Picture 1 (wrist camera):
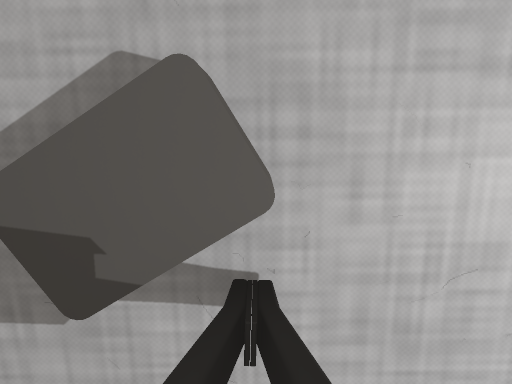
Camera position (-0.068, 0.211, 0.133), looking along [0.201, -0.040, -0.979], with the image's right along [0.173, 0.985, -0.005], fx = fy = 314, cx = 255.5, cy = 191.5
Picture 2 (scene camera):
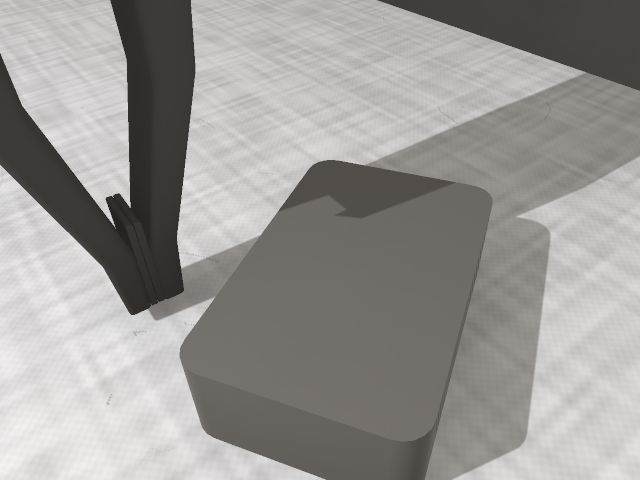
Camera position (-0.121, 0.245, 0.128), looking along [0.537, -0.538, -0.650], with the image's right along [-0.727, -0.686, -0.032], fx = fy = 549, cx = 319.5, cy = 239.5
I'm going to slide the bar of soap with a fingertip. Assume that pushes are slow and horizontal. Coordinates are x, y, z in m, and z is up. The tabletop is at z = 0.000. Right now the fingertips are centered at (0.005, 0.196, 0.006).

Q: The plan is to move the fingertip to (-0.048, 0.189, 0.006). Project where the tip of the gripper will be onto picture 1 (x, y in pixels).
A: (213, 184)

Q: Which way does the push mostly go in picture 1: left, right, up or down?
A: up

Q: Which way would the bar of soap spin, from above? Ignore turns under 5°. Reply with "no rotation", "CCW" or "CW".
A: CCW

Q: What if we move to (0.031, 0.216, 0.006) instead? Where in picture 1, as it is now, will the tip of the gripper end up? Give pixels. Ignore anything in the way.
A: (304, 342)
